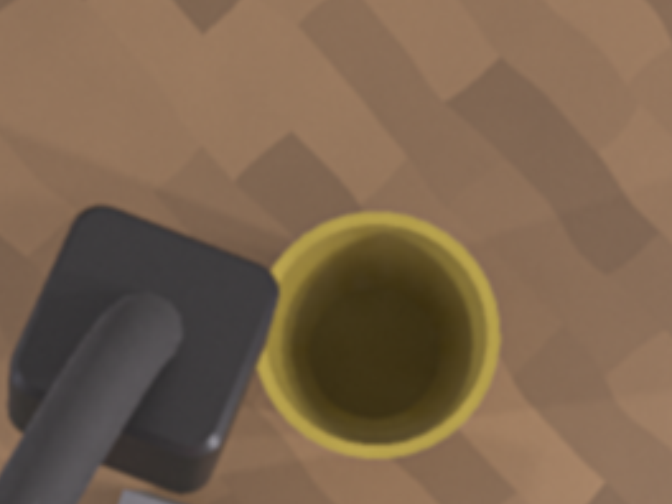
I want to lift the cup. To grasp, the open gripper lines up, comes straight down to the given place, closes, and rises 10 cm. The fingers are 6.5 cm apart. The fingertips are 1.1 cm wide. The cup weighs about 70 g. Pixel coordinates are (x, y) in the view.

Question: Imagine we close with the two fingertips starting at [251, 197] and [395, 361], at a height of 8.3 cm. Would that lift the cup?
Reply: Yes
